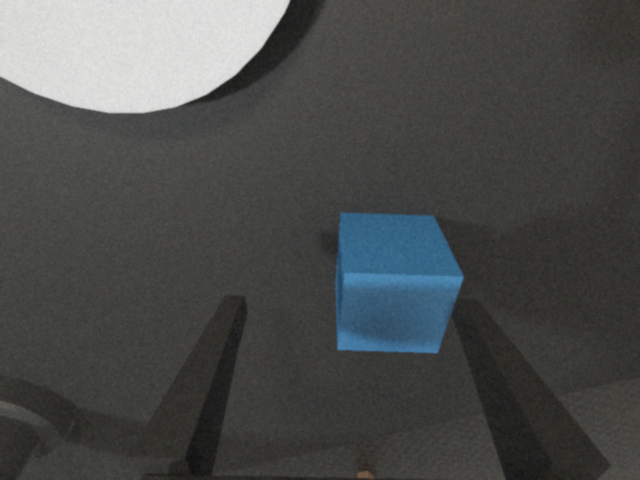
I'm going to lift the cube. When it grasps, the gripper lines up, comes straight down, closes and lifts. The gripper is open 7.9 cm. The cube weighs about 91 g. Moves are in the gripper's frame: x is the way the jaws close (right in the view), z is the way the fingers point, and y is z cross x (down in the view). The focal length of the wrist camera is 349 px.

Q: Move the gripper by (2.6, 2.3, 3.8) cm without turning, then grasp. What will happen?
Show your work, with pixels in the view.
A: Open fingertips: (316, 283) and (472, 285)
Their height above the table: 1.7 cm
Way in: clear.
The fingers overlap it by 2.9 cm from their tips.
Width at the pads: 4.6 cm
Once gripped, the pads press on it head-on.
Weight: about 91 g
Center of mass: (387, 280), 0.8 cm horizontally from the middle of where it's gripped
The pads can hold that.
Answer: It's held firmly, and lifts cleanly.

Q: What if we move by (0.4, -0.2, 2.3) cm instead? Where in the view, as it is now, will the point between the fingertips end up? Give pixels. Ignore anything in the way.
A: (355, 263)

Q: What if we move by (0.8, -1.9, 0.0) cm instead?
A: (374, 267)

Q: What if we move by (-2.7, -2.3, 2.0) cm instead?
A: (281, 226)

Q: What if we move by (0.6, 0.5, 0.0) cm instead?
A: (365, 313)
